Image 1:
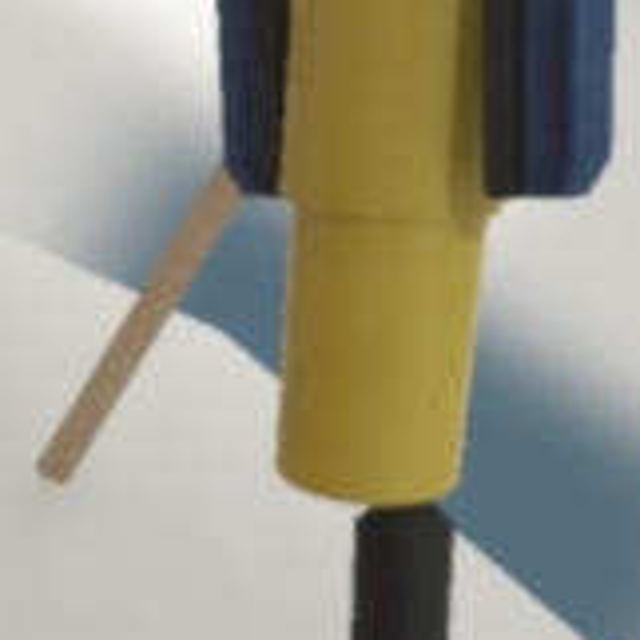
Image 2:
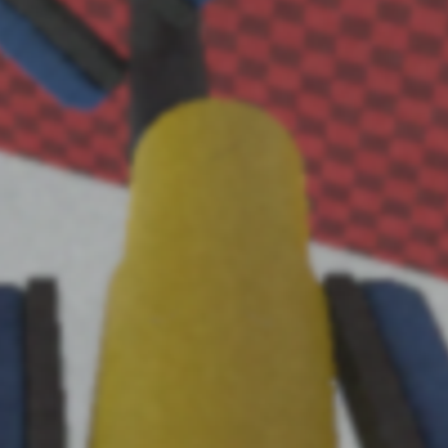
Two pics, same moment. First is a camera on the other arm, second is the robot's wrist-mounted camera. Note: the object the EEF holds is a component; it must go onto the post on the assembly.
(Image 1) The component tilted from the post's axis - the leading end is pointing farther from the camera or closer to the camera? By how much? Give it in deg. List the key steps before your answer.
If it were straight, the component would be seen about 73° from end-on
It's seen about 71° from end-on
Its tail end leans 73 - 71 = 2° closer to the camera, so its leading end points farther from the camera
Answer: 2 degrees farther

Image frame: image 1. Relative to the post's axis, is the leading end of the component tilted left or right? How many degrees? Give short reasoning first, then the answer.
Leading end at x=365, y=475
20 mm back along its center line: x=393, y=166
If it were straight, that would be at x=376, y=164
The difference has a component of 18.0 px right
At about 16.42 px/mm, that's 18.0 / 16.42 = 1.1 mm
Its tail end leans asin(1.1 / 20) = 3° that way, so its leading end points left
Answer: 3 degrees left

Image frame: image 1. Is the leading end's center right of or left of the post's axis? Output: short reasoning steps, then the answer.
Leading end at x=365, y=475, post at x=405, y=507
Gap along the axis ≈ 1.5 mm
Pushed straight on, it lands at x=364, y=497
Its miss has a component of 40.9 px left
Scale that way ≈ 15.3 px/mm
Offset = 40.9 / 15.3 = 2.7 mm
Answer: left

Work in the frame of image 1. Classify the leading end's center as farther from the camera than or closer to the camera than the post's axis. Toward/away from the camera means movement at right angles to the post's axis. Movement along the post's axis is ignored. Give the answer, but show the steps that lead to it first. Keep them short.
Image 1: leading end at x=365, y=475, post at x=405, y=507
Image 2: leading end at x=217, y=173, post at x=173, y=168
Let g be the gap along the axis, d the offset away from image 1's camera, and s the offset to the right in image 1
s ≈ -2.7 mm
In image 1 it looks 2.0 mm out along the axis: 0.95 g + 0.32 d = 2.0
In image 2 it looks 3.1 mm across the axis (right is positive): 0.6 d - 0.8 s = 3.1
Solving: g = 1.6 mm, d = 1.6 mm
Answer: farther

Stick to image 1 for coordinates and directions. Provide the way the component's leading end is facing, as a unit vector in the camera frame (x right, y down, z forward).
[-0.05, 0.93, 0.36]

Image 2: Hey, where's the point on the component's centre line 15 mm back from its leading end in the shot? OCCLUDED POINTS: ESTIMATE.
x=215, y=288

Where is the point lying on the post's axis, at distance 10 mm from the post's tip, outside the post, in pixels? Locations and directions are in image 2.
x=177, y=238

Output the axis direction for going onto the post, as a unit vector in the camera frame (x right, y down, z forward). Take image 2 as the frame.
[0.07, -0.35, 0.93]

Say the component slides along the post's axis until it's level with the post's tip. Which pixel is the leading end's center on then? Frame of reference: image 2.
x=216, y=163
